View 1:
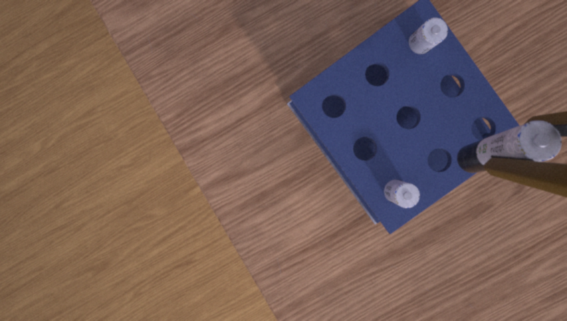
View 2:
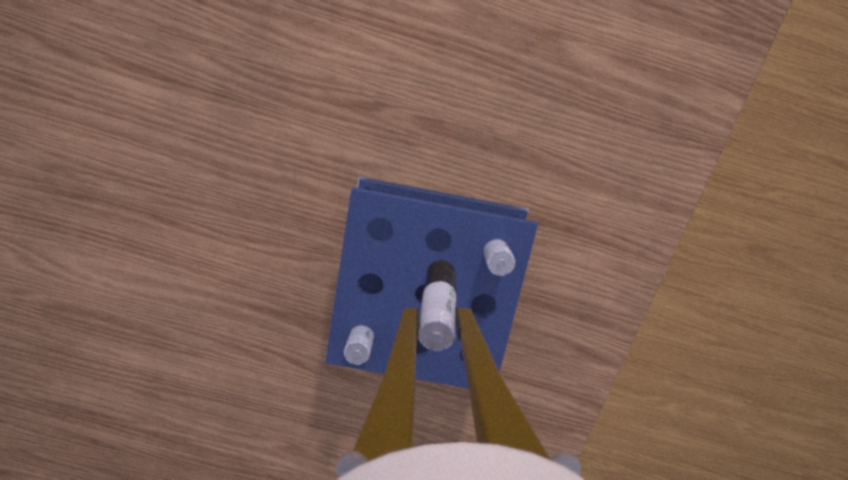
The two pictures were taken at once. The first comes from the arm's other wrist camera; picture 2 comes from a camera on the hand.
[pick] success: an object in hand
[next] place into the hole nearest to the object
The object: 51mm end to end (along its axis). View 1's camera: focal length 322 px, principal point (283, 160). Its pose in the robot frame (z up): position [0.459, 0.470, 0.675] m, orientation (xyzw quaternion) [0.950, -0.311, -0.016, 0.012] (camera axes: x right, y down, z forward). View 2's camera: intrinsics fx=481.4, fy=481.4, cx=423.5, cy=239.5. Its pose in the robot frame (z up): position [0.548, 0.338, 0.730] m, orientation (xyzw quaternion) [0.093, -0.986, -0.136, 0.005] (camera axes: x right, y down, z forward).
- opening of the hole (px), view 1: (439, 160)
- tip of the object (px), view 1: (471, 158)
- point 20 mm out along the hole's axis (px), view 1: (456, 161)
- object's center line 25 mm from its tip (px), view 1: (499, 151)
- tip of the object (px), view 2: (441, 272)
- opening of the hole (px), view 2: (438, 241)
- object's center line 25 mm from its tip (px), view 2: (439, 301)
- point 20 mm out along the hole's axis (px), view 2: (439, 251)
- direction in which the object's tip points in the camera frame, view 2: [0.07, -0.42, 0.90]
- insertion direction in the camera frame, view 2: [0.02, -0.27, 0.96]
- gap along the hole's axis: 41.8 mm
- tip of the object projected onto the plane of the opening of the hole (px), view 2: (439, 248)
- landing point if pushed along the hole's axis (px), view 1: (434, 156)

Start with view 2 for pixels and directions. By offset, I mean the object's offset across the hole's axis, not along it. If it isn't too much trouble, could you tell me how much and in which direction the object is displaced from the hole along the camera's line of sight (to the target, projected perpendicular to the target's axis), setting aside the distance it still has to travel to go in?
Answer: 3.9 mm away from the camera

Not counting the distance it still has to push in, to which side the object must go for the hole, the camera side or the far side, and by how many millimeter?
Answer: To the camera side, 3.9 mm.

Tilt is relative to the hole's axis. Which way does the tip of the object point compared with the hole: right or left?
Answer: Right

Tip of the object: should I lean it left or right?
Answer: Left.

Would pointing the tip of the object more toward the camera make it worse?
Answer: Yes

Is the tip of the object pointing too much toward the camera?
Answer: Yes

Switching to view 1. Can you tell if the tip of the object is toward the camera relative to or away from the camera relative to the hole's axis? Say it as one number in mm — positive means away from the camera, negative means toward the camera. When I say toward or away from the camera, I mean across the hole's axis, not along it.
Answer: -3.5

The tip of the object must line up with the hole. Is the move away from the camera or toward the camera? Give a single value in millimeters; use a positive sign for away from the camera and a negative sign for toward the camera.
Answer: 3.5
